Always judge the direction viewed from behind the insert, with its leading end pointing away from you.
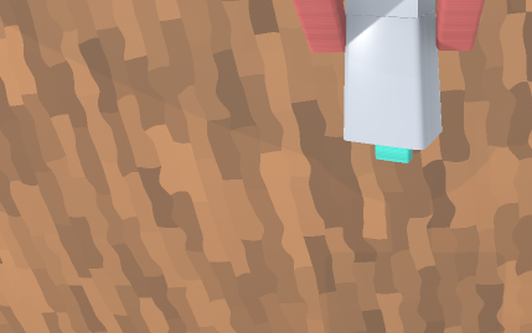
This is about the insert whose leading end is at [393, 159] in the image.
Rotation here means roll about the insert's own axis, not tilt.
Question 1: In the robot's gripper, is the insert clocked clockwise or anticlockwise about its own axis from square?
Clockwise

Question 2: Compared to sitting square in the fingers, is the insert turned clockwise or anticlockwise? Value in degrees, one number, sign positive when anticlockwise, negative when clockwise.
-21.2
